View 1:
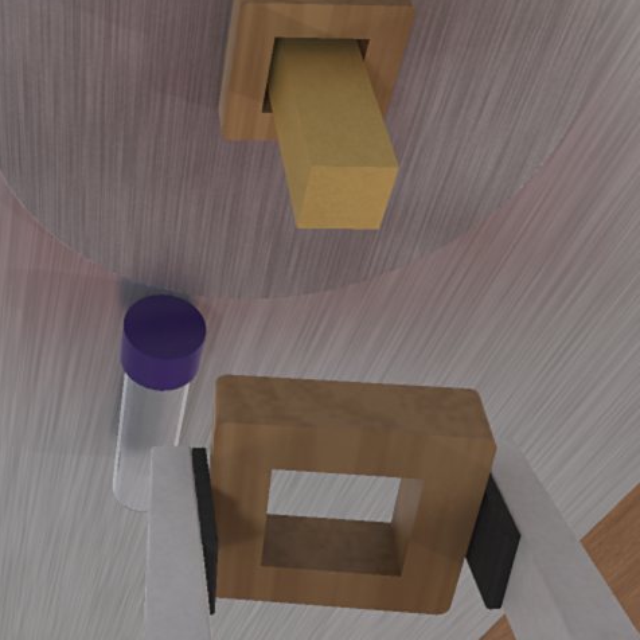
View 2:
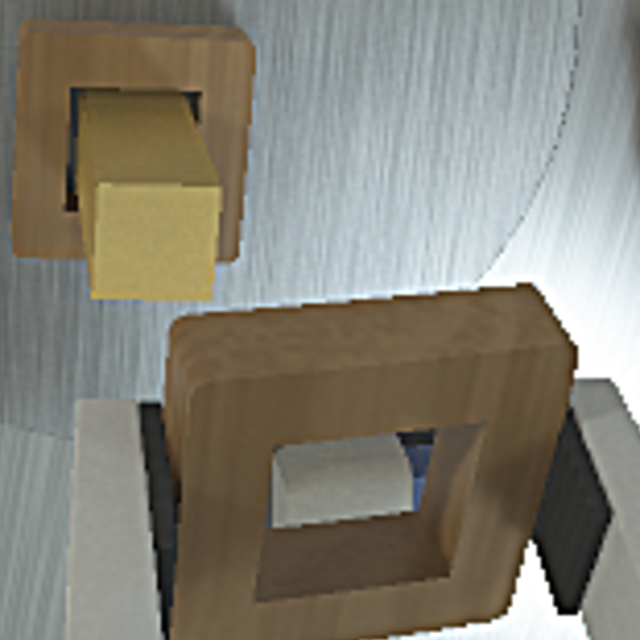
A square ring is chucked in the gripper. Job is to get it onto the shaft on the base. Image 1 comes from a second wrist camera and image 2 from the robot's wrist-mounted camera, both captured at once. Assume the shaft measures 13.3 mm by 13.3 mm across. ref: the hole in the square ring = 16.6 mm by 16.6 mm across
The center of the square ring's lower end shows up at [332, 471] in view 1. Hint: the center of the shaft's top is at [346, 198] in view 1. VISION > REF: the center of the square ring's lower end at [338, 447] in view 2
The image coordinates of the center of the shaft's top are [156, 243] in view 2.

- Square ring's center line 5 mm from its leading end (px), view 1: [336, 503]
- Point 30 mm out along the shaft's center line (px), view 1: [387, 351]
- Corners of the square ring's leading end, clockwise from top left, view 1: [215, 372], [482, 387], [435, 560], [203, 543]
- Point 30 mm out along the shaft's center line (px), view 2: [186, 366]
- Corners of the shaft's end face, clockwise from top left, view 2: [98, 183], [221, 187], [211, 301], [91, 298]
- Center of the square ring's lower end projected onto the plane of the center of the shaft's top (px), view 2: [251, 234]
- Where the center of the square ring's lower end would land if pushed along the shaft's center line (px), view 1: [279, 204]
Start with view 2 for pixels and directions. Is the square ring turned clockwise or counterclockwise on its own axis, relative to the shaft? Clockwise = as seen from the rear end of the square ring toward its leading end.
Counterclockwise
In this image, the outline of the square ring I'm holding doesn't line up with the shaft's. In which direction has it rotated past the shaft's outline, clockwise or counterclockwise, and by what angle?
Counterclockwise, 3°.
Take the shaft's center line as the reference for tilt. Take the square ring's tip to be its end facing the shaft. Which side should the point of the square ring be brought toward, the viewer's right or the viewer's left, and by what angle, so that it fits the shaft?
The viewer's right, 2°
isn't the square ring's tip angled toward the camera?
yes
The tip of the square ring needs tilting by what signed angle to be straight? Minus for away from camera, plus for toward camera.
-14°
